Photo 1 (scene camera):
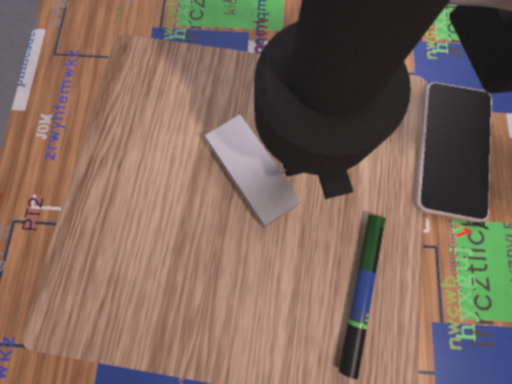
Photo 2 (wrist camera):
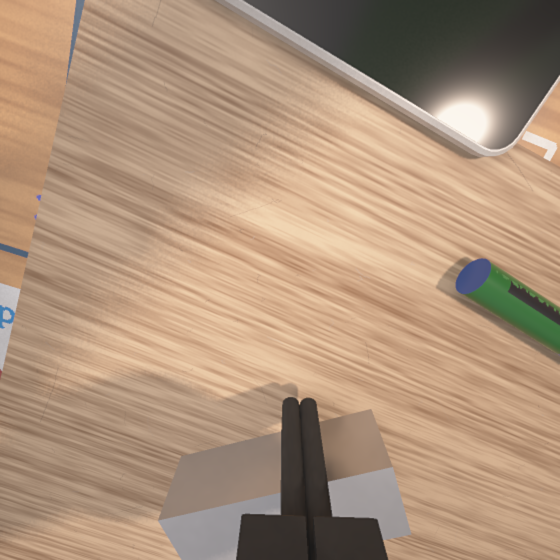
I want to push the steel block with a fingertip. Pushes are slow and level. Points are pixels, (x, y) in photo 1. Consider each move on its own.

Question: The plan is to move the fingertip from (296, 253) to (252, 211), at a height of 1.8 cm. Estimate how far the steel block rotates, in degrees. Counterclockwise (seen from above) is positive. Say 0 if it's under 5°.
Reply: -16

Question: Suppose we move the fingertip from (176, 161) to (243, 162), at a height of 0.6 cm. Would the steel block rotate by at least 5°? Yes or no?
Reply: Yes

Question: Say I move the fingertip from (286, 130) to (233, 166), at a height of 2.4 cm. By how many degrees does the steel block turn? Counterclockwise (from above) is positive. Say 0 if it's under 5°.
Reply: 40

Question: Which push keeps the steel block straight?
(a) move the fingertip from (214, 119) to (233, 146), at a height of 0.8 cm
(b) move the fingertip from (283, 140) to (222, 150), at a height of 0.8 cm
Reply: (a)

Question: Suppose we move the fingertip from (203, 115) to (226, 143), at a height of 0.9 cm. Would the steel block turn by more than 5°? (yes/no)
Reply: no

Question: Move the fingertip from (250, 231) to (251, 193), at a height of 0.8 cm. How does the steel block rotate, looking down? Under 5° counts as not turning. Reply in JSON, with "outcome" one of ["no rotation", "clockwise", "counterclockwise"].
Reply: {"outcome": "counterclockwise"}

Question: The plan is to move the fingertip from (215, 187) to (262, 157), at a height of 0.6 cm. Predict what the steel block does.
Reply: It slides, and turns clockwise by about 45° (seen from above).

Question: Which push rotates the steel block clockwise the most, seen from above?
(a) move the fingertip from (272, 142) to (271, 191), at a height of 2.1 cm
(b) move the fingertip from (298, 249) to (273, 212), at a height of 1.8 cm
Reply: (a)

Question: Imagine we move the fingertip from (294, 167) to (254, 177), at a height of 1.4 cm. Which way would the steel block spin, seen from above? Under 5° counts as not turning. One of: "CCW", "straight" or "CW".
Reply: CW

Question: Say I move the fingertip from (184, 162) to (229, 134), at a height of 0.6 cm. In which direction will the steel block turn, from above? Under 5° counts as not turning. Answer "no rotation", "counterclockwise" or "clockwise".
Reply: clockwise
